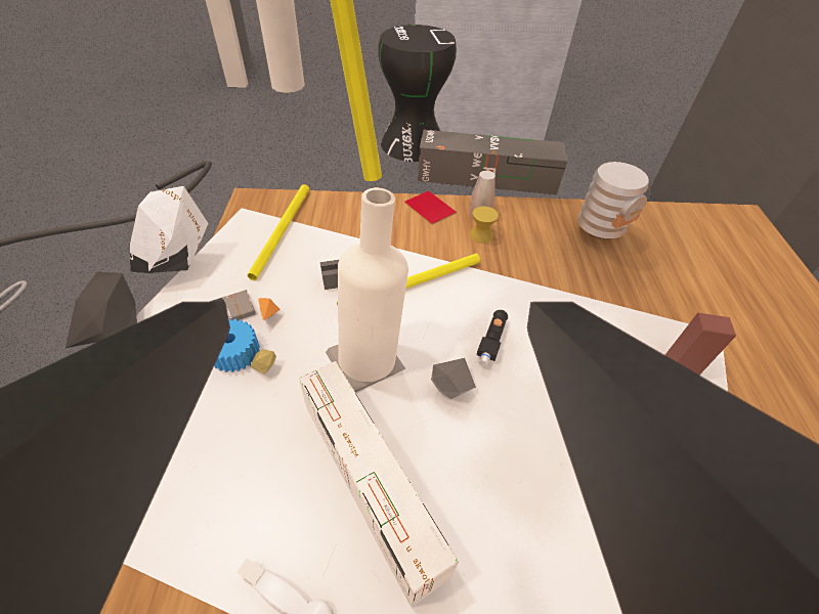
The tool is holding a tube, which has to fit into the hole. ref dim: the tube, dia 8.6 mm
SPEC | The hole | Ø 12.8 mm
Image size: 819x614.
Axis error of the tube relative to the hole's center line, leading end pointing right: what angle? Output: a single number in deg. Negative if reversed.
13
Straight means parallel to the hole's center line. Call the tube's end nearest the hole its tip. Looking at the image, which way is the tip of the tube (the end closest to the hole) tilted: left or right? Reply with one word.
right
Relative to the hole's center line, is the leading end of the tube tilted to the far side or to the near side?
near side
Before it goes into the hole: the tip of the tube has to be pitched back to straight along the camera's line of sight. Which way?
Away from the lens
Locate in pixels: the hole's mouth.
(378, 196)
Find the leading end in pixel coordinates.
(373, 177)
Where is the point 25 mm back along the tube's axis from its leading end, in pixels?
(363, 124)
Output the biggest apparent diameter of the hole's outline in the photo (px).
25
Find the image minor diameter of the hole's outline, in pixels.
14
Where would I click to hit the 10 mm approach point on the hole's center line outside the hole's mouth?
(379, 178)
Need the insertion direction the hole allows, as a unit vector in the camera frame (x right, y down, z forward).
[-0.10, 0.68, 0.73]
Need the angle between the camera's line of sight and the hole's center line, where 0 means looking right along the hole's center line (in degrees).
57
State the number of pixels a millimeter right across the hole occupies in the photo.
2.0
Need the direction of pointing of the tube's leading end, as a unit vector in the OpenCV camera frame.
[0.13, 0.76, 0.64]
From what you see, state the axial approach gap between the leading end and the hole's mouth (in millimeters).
12.2
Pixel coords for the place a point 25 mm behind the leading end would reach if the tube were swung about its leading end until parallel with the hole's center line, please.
(376, 126)
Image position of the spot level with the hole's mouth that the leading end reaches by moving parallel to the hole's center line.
(371, 199)
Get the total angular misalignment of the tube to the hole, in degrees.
15
